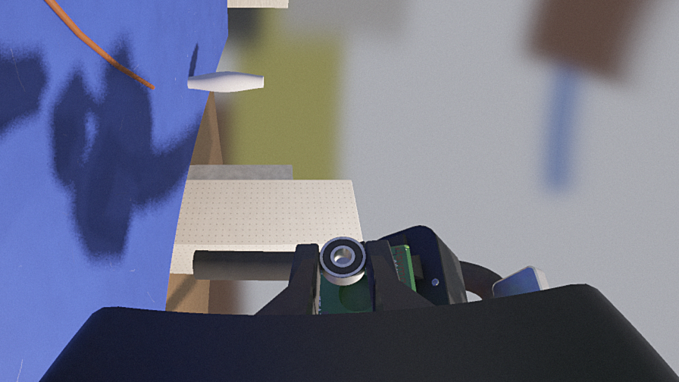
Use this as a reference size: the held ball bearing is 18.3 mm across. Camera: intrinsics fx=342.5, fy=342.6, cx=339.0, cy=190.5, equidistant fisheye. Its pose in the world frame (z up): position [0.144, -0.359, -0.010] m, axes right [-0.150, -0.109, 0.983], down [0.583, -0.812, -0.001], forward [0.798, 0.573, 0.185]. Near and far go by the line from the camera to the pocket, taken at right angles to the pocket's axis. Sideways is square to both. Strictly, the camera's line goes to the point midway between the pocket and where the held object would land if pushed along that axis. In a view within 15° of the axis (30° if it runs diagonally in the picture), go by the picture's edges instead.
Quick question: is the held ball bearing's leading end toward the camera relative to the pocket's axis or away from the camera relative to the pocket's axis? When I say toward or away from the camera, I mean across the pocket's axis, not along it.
Away
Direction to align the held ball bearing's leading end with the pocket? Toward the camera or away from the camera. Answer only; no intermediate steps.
Toward
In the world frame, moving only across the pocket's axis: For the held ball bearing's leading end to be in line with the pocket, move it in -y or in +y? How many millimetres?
3.1 mm -y
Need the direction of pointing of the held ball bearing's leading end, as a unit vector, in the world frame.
[0.98, -0.06, 0.18]
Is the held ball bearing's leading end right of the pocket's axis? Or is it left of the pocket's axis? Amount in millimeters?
0.5 mm left
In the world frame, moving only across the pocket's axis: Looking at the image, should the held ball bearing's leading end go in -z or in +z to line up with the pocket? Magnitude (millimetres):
1.4 mm +z
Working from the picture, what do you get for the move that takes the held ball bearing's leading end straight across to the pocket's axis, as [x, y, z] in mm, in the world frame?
[-0.5, -3.1, 1.4]
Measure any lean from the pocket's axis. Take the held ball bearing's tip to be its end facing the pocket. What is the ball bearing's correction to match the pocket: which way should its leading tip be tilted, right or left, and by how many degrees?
Right, 10 degrees
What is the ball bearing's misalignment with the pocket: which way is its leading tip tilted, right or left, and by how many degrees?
Left, 10 degrees
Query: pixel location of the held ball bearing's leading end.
[343, 264]
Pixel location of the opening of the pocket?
[358, 292]
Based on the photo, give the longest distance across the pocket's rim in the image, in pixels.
40
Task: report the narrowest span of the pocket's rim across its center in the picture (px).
37
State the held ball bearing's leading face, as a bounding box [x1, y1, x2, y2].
[320, 245, 365, 285]
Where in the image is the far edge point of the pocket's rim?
[350, 276]
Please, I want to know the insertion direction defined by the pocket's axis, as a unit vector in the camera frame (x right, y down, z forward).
[0.19, 0.55, 0.81]
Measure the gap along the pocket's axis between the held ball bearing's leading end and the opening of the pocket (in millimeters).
30.2
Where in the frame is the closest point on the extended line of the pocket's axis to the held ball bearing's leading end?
[347, 271]
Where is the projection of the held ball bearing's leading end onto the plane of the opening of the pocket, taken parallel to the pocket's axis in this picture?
[354, 287]
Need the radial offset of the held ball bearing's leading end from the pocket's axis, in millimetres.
3.4
